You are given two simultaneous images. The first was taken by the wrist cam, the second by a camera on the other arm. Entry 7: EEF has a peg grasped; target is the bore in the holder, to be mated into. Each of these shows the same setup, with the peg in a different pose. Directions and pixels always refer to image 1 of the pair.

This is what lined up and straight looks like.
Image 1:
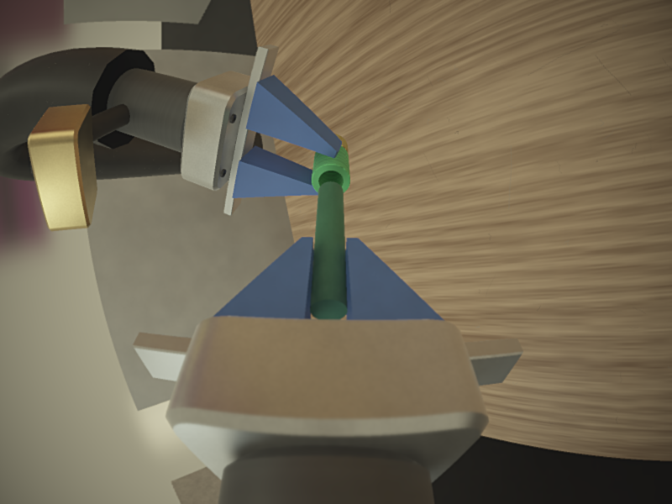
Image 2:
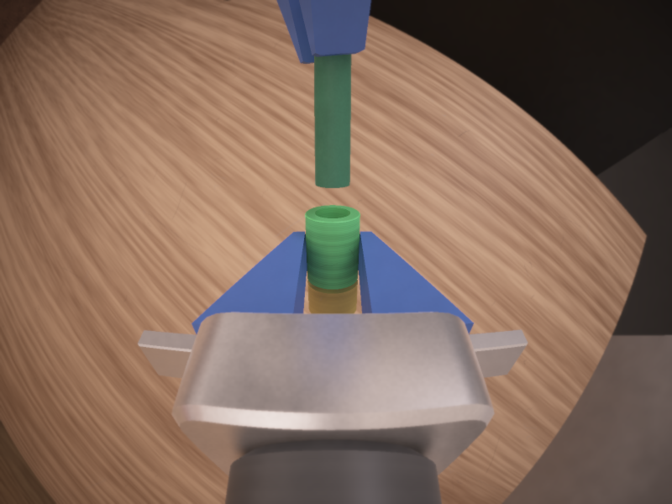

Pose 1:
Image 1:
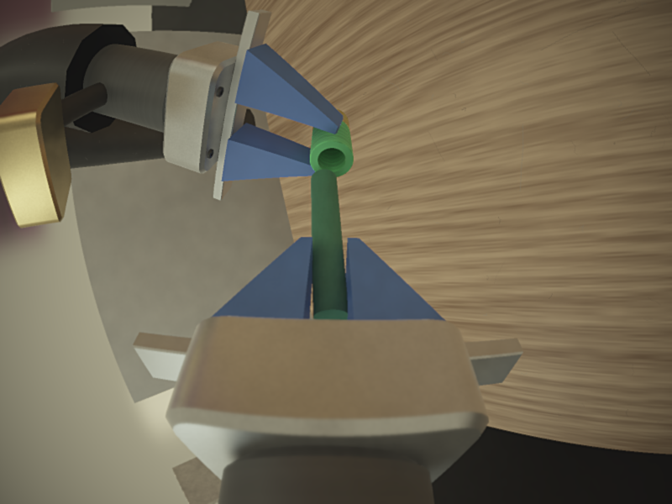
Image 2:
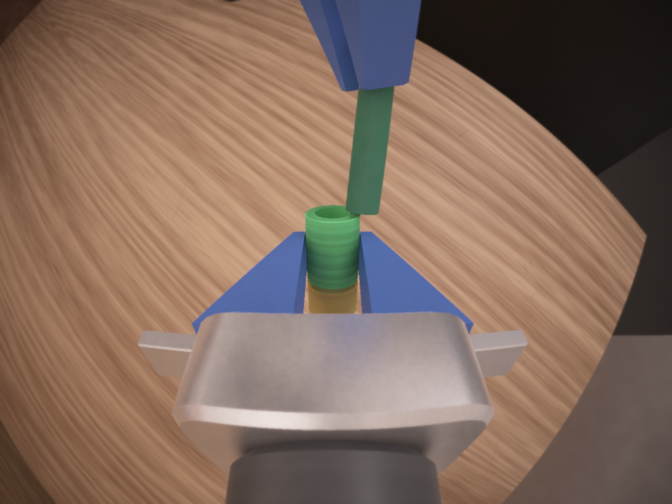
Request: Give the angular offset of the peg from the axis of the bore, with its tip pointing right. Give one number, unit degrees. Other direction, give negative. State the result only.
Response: -2
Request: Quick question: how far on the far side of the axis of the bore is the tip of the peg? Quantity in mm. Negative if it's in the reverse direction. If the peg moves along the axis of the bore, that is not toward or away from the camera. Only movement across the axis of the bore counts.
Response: 10.3
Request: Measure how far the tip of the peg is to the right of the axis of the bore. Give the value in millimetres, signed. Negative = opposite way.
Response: -3.8
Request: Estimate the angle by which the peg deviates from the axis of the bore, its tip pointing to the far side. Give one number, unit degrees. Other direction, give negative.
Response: -7
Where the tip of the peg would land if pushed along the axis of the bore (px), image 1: [323, 178]

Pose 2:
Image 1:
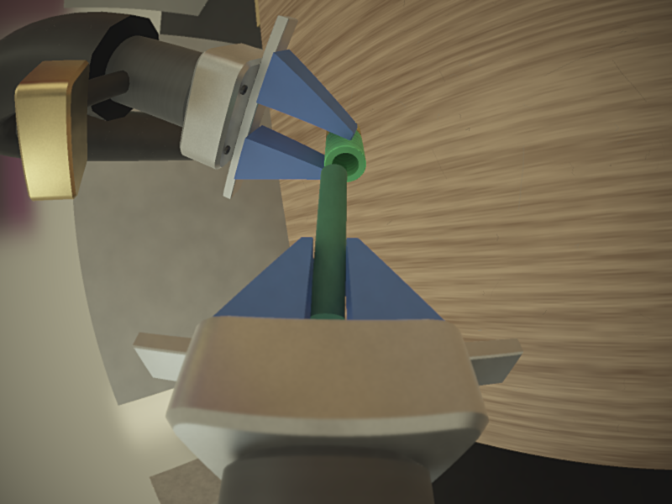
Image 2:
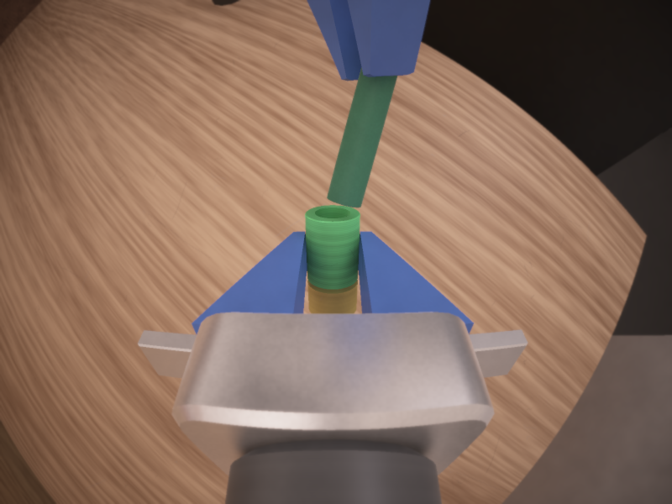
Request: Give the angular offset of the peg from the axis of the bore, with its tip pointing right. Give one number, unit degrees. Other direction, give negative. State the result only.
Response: 2
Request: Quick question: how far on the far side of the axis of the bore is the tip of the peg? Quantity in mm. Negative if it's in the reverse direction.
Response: 1.8
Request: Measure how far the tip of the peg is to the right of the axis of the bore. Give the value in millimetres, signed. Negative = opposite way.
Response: -5.7
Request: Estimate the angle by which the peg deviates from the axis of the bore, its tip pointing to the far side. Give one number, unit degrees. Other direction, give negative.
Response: -15
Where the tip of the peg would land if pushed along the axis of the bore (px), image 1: [333, 168]
